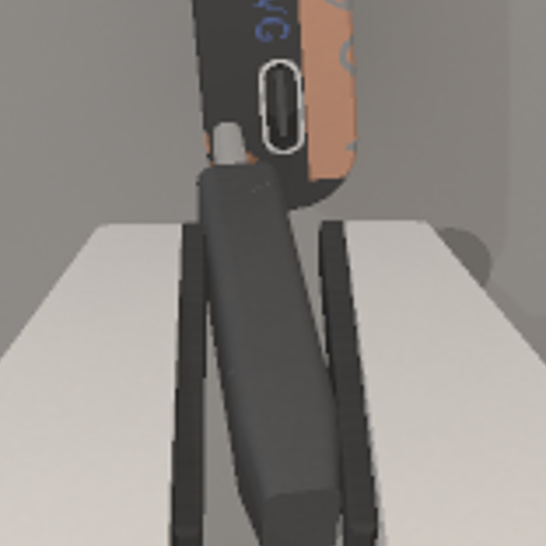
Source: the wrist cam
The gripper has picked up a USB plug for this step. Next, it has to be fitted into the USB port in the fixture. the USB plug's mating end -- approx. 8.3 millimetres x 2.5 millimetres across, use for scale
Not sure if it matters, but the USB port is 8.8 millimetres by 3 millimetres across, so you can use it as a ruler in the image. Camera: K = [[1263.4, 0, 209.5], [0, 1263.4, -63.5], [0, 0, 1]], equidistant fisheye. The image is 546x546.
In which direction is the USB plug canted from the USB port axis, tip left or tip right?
left
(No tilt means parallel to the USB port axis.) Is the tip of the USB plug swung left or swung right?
It's swung left.
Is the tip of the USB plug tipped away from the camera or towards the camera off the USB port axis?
towards
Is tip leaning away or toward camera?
toward
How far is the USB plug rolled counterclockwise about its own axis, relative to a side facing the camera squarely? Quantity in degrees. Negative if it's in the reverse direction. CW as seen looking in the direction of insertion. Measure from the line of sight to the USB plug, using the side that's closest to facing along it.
-9
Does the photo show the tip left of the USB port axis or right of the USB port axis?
left
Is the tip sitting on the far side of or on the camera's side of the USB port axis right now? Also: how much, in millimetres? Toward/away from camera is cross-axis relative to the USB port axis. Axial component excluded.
far side, 3.3 mm
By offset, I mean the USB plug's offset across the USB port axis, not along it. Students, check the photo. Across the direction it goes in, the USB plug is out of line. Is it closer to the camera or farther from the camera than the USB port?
Farther
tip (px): x=226, y=156
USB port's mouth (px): x=281, y=107
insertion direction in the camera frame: [0.01, -0.29, 0.96]
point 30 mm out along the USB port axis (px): x=299, y=284
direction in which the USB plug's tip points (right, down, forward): [-0.11, -0.48, 0.87]
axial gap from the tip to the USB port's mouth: 2.9 mm
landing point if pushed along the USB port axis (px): x=226, y=142
